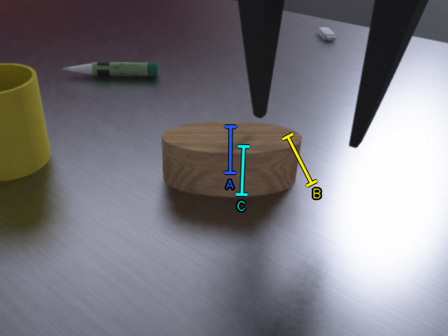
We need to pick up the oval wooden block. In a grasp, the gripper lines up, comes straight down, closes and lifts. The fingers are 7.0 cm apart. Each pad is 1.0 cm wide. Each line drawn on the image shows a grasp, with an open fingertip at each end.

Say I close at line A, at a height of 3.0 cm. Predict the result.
It's held firmly, and lifts cleanly.
